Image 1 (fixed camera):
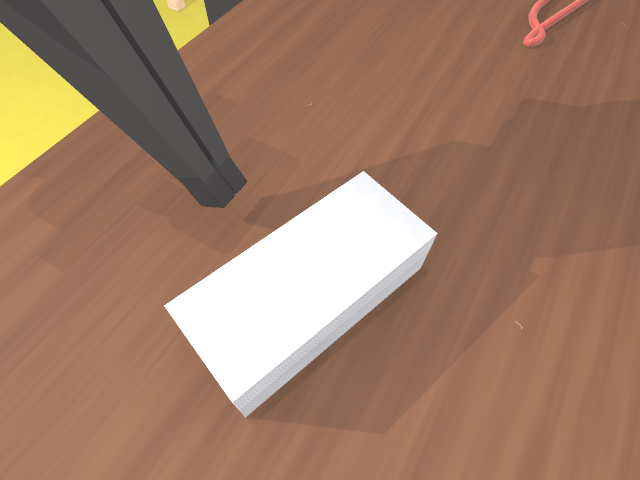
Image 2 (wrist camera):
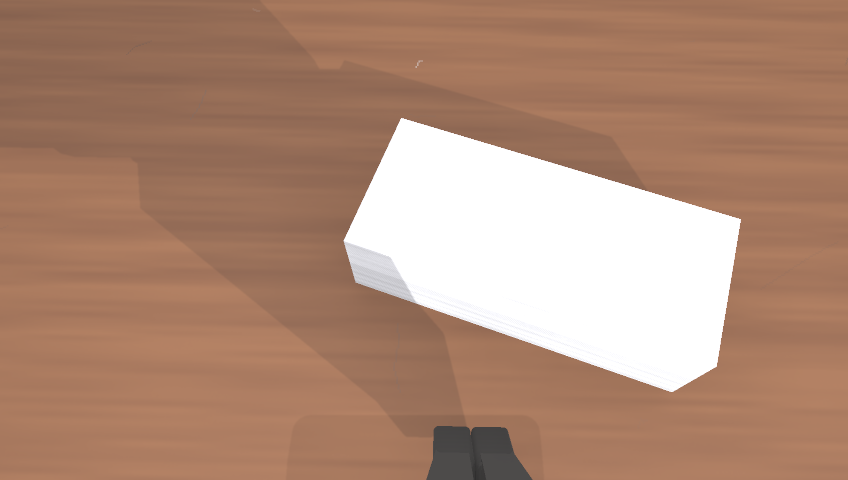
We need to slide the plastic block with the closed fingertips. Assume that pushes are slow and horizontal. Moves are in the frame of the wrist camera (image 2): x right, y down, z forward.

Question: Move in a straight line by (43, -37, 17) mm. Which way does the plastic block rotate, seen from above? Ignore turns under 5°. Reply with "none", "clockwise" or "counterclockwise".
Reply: counterclockwise
